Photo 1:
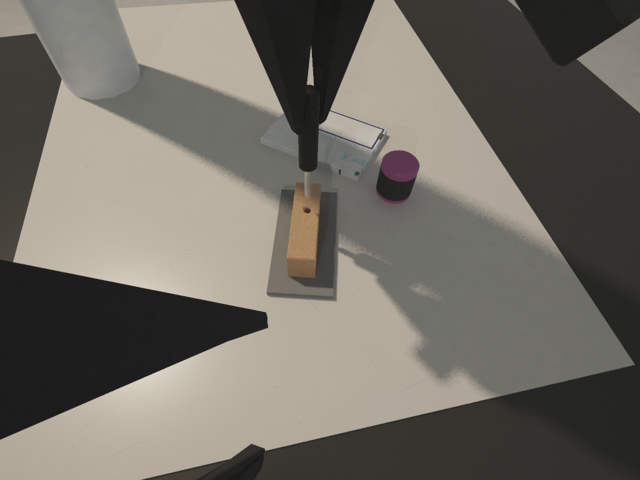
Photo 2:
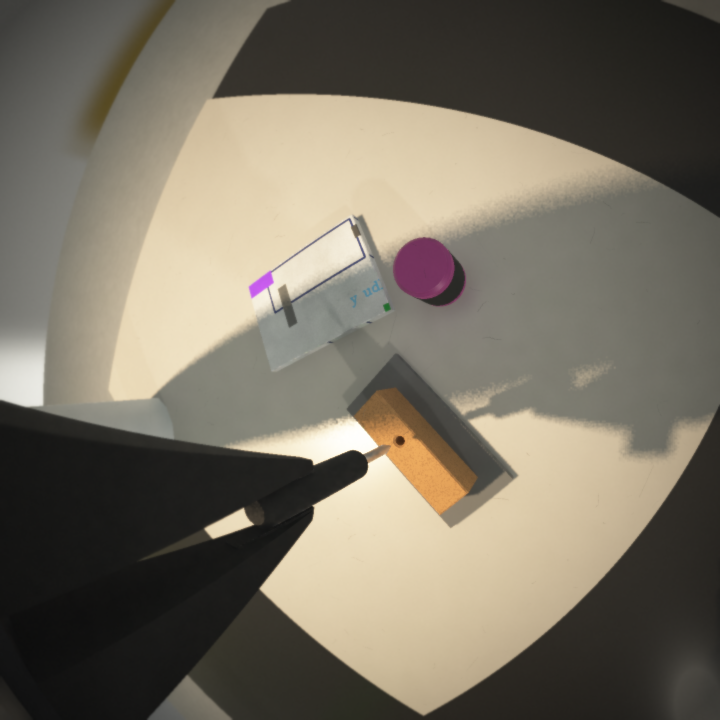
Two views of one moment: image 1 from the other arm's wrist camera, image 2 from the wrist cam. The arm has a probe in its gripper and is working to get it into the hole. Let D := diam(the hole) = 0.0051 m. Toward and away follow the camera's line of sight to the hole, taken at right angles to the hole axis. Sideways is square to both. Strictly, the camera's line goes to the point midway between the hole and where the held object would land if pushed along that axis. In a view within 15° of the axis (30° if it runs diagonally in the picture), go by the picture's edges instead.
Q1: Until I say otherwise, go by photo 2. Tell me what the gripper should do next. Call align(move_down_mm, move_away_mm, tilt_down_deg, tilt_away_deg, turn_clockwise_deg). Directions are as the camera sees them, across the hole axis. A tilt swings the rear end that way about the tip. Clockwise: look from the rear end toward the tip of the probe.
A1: align(-0.1, 0.2, 0, 0, 0)
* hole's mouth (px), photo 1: [307, 209]
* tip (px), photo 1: [307, 199]
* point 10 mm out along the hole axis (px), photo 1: [307, 200]
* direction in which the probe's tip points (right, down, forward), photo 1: [-0.03, 0.56, 0.83]
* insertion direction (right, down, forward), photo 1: [-0.03, 0.56, 0.83]
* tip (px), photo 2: [390, 446]
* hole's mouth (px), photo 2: [399, 441]
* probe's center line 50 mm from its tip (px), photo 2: [332, 475]
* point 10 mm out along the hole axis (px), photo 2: [391, 445]
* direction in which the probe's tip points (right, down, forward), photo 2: [0.48, 0.00, 0.88]
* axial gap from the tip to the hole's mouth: 11.7 mm
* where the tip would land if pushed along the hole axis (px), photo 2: [399, 441]
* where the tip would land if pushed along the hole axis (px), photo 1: [307, 209]

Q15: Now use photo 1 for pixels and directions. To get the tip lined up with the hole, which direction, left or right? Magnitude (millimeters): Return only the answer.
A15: left, 0.1 mm

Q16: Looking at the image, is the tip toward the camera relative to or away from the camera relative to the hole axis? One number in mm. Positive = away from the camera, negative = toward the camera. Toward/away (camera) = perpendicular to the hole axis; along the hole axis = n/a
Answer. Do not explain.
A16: -0.2
